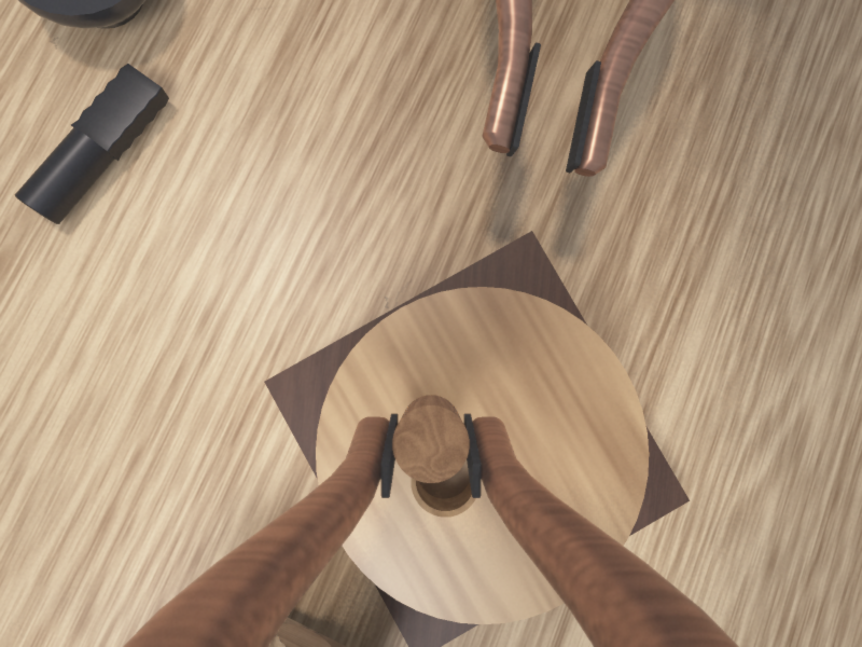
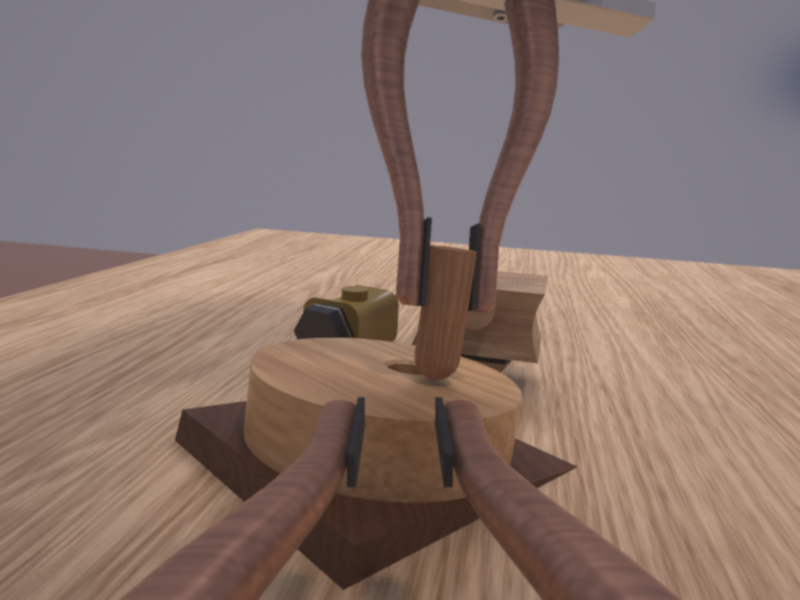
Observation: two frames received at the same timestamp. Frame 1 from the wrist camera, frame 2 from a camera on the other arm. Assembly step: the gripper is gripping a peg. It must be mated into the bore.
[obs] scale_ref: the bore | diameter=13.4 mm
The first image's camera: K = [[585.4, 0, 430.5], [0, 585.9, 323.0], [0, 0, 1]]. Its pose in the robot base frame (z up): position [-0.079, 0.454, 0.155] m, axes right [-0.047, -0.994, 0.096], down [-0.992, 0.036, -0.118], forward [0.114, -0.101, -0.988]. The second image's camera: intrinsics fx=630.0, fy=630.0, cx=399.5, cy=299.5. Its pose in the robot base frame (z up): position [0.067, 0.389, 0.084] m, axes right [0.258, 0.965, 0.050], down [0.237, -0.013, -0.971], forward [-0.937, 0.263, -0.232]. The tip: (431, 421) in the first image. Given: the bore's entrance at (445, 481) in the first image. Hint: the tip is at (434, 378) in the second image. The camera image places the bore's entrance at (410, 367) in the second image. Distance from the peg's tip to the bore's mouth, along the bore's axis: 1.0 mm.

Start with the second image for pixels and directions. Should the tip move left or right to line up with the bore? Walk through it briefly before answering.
Tip at (434, 378), bore at (410, 367)
Gap along the axis ≈ 1.0 mm
Pushed straight in, it lands at (433, 381)
Its miss has a component of 24.9 px right
Scale that way ≈ 3.56 px/mm
Offset = 24.9 / 3.56 = 7.0 mm
Answer: Left

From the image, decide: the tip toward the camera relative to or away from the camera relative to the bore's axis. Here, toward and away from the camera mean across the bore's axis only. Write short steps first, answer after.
Tip at (434, 378), bore at (410, 367)
Gap along the axis ≈ 1.0 mm
Pushed straight in, it lands at (433, 381)
Its miss has a component of 11.4 px toward the camera
Scale that way ≈ 0.95 px/mm
Offset = 11.4 / 0.95 = 12.0 mm
Answer: Toward

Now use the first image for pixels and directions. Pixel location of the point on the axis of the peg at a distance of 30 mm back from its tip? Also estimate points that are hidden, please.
(430, 439)

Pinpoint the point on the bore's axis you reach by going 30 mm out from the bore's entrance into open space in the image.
(449, 517)

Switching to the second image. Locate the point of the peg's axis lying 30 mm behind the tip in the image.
(450, 269)

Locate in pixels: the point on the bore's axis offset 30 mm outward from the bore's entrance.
(424, 265)

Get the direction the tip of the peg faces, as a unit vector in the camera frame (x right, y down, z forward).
[-0.13, 0.98, 0.16]

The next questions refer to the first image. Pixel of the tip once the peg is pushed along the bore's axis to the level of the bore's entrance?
(431, 421)
